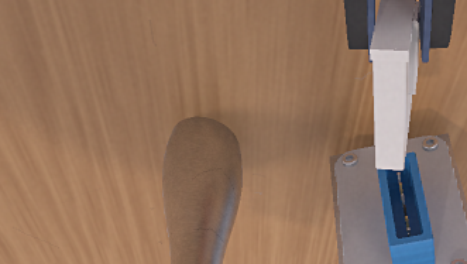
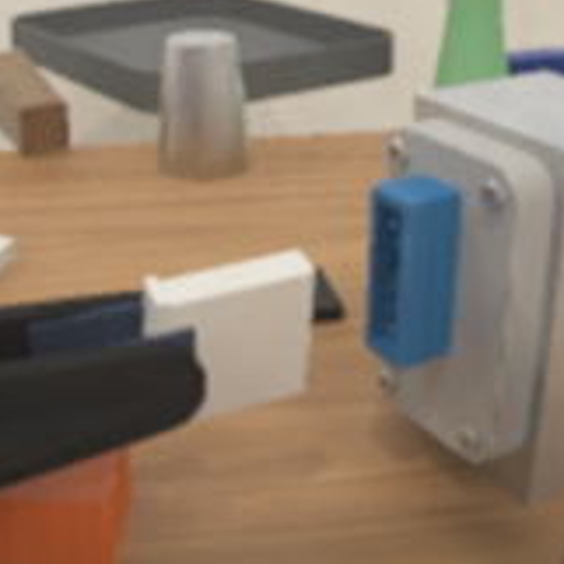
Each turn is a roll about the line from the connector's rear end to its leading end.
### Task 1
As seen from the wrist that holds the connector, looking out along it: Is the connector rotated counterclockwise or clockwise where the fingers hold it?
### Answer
Clockwise
